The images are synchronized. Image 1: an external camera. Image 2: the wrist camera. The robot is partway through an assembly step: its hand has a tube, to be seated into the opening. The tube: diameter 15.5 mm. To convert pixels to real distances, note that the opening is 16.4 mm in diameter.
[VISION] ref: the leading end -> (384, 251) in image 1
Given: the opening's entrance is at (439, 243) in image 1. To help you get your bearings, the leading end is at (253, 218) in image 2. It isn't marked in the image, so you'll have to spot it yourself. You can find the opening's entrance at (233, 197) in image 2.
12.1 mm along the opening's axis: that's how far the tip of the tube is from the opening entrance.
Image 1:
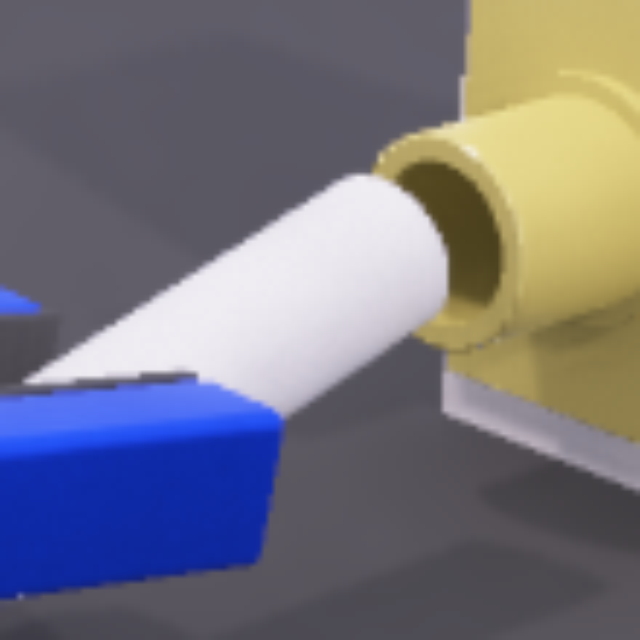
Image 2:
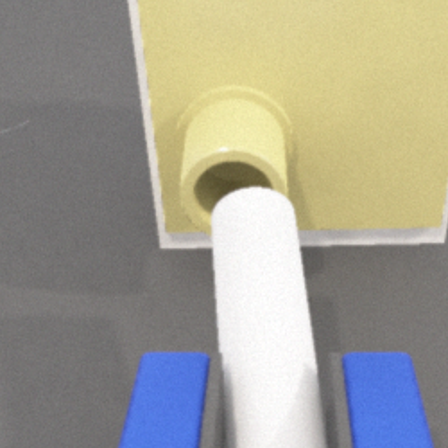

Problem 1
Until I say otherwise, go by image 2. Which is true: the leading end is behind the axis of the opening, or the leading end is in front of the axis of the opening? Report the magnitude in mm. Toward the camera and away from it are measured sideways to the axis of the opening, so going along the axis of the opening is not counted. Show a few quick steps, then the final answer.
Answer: Image 2: leading end at (253, 218), opening at (233, 197)
Image 1: leading end at (384, 251), opening at (439, 243)
Let g be the gap along the axis, d the offset away from image 2's camera, and s the offset to the right in image 2
s ≈ 3.8 mm
In image 2 it looks 3.8 mm out along the axis: 0.54 g + 0.84 d - 0.02 s = 3.8
In image 1 it looks -0.8 mm across the axis (down is positive): 0.86 d + 0.5 s = -0.8
Solving: g = 12.1 mm, d = -3.1 mm
Answer: 3.1 mm in front

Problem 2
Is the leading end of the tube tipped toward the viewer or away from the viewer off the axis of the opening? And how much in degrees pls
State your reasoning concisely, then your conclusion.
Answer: If it were straight, the tube would be seen about 34° from end-on
It's seen about 46° from end-on
Its tail end leans 46 - 34 = 12° away from the viewer, so its leading end points toward the viewer
Answer: 12° toward

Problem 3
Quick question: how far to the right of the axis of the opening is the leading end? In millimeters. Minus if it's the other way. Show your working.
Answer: Leading end at (253, 218), opening at (233, 197)
Gap along the axis ≈ 12.1 mm
Pushed straight in, it lands at (252, 184)
Its miss has a component of 18.9 px to the right
Scale that way ≈ 5.03 px/mm
Offset = 18.9 / 5.03 = 3.8 mm
Answer: 3.8

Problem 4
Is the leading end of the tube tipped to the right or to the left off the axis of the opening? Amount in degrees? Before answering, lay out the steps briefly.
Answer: Leading end at (253, 218)
30 mm back along its center line: (266, 351)
If it were straight, that would be at (254, 326)
The difference has a component of 13.4 px to the right
At about 6.17 px/mm, that's 13.4 / 6.17 = 2.2 mm
Its tail end leans asin(2.2 / 30) = 4° that way, so its leading end points to the left
Answer: 4° left
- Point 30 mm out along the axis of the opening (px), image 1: (217, 310)
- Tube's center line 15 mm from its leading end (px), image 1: (280, 319)
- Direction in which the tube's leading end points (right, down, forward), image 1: [0.67, -0.43, 0.60]
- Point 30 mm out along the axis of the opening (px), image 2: (231, 292)
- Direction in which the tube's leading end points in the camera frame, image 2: [-0.09, -0.82, 0.56]
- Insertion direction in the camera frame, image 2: [-0.03, -0.69, 0.72]
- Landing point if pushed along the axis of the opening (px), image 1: (471, 225)

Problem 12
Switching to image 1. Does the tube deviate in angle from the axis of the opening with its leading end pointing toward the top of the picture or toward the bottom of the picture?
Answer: Up

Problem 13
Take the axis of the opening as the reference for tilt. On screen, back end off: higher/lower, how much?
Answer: Lower, 12°
